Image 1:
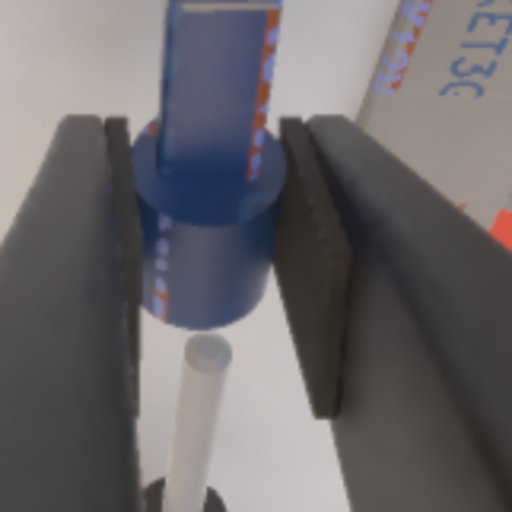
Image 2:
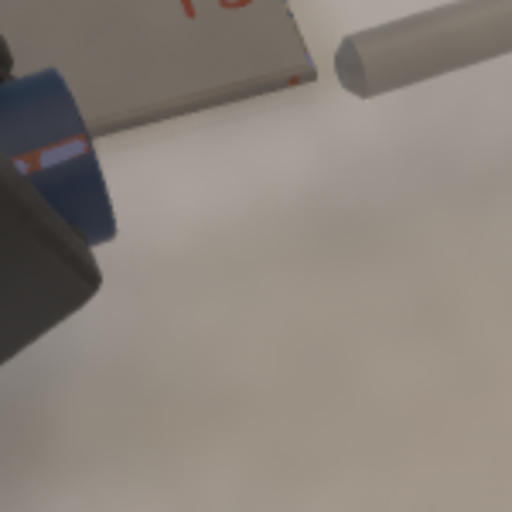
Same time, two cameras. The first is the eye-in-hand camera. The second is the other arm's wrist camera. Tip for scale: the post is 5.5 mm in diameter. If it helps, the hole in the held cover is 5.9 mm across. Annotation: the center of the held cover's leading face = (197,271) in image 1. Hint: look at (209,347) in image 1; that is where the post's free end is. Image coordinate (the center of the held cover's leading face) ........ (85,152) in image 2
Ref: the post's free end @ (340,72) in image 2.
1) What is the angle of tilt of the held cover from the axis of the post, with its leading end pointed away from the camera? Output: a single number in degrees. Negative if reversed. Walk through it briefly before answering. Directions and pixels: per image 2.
If it were straight, the held cover would be seen about 84° from end-on
It's seen about 84° from end-on
Its back end leans 84 - 84 = 0°
=> 0
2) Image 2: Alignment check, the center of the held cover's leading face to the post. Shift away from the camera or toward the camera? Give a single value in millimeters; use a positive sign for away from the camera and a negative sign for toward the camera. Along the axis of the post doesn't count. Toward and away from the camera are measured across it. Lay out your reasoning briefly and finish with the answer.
Image 2: leading end at (85,152), post at (340,72)
Image 1: leading end at (197,271), post at (209,347)
Let g be the gap along the axis, d the offset away from image 2's camera, and s the offset downward in image 2
s ≈ -0.1 mm
In image 2 it looks 20.5 mm out along the axis: 0.97 g + 0.24 d = 20.5
In image 1 it looks 7.2 mm out along the axis: 0.5 g + 0.76 d + 0.41 s = 7.2
Solving: g = 22.4 mm, d = -5.2 mm
=> +5.2
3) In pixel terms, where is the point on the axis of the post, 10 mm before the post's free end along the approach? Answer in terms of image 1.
(216,301)
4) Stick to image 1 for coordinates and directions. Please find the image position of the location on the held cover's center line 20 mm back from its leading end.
(209,145)
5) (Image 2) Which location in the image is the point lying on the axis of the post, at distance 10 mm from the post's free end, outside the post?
(225,108)
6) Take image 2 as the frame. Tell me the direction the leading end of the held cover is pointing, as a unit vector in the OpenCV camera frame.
[0.93, -0.34, 0.15]
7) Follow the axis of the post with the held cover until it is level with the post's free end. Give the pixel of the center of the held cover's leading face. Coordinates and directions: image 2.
(355,66)
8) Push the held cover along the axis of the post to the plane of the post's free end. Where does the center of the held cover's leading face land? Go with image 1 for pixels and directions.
(181,378)
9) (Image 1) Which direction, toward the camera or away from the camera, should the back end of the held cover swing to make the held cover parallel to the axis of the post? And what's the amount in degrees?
1° toward
